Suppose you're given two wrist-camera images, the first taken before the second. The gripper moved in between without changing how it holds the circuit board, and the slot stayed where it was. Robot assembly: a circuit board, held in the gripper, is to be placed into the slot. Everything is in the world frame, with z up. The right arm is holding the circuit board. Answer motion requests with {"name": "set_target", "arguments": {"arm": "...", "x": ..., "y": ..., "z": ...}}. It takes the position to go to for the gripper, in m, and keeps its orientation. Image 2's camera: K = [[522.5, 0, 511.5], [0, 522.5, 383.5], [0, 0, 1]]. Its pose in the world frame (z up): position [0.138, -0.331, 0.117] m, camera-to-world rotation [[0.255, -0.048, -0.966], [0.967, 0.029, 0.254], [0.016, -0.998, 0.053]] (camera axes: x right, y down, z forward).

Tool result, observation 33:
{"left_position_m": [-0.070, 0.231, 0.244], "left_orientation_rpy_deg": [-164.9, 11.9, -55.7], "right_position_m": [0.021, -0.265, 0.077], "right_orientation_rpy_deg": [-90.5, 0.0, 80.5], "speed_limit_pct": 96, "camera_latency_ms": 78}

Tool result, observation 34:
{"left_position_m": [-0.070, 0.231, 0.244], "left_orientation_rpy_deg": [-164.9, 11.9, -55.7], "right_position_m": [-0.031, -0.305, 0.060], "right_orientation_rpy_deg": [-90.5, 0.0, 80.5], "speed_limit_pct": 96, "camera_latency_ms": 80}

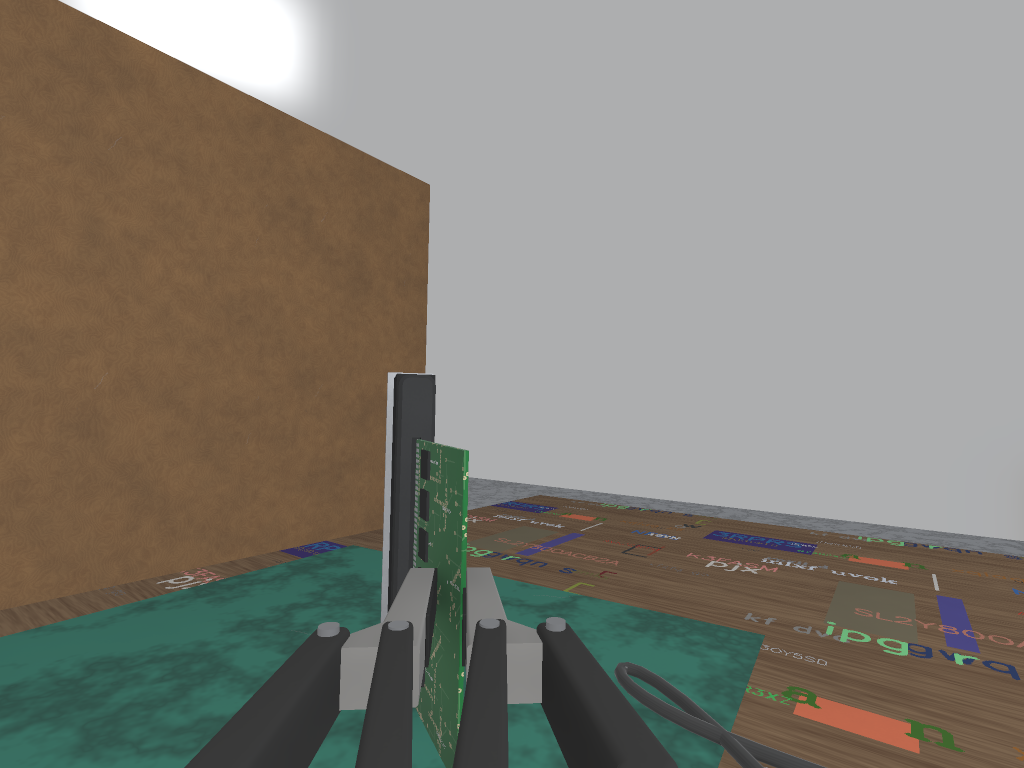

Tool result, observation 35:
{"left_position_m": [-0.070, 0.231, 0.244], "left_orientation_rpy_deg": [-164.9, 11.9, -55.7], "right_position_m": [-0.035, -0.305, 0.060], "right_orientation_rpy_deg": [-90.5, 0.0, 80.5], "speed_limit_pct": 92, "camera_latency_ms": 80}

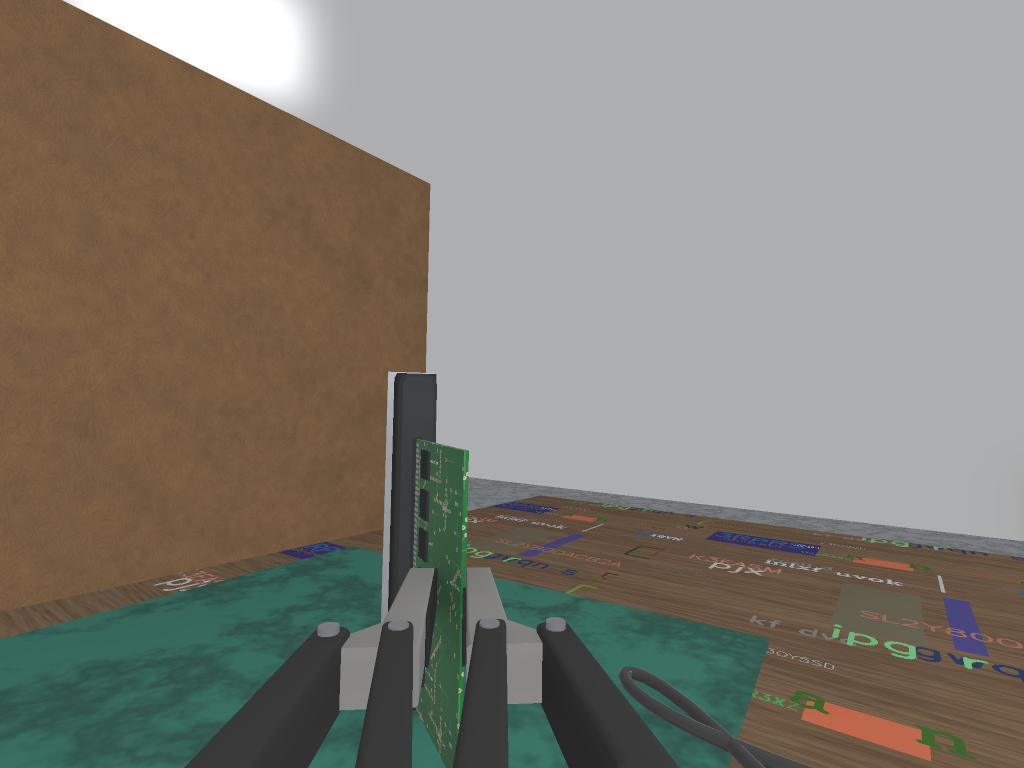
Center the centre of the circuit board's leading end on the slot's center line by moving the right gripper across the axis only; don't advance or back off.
{"name": "set_target", "arguments": {"arm": "right", "x": -0.035, "y": -0.305, "z": 0.059}}
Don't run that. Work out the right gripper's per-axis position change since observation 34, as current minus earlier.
[-0.004, 0.000, 0.000]
